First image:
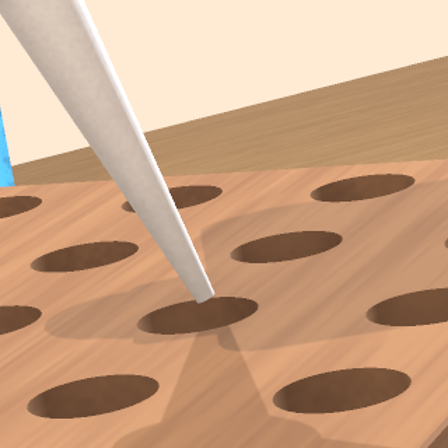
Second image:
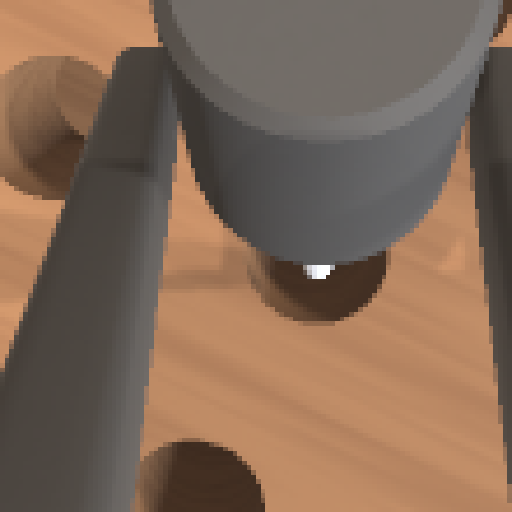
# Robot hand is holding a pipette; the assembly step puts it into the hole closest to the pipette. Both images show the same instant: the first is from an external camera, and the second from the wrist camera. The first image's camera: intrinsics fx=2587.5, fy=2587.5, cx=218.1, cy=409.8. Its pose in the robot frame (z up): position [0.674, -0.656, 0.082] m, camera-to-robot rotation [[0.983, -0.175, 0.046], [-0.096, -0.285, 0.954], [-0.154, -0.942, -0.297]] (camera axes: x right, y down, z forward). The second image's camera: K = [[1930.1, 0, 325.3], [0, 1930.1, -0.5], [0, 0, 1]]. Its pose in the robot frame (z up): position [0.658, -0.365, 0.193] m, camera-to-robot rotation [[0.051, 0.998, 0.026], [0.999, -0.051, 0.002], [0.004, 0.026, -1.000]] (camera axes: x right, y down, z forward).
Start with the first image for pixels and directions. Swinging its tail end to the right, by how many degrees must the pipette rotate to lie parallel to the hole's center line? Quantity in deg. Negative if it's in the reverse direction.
19
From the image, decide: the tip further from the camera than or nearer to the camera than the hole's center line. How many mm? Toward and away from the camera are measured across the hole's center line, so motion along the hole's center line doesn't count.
0 mm
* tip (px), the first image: [205, 298]
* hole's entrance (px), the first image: [197, 315]
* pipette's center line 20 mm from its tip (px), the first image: [122, 148]
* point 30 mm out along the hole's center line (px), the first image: [155, 61]
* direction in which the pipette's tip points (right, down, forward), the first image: [0.47, 0.84, 0.27]
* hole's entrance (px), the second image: [316, 251]
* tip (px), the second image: [317, 268]
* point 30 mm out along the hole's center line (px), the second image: [316, 308]
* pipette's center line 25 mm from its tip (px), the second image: [318, 216]
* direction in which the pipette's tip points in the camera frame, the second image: [-0.01, 0.31, 0.95]
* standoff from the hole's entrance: 2 mm
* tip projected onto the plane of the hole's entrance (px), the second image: [317, 264]
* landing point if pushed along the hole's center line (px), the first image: [208, 313]
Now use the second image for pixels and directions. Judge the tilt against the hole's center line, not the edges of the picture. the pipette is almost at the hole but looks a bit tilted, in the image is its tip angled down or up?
its tip is angled down.
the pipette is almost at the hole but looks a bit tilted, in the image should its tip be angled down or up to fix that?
its tip should be angled up.
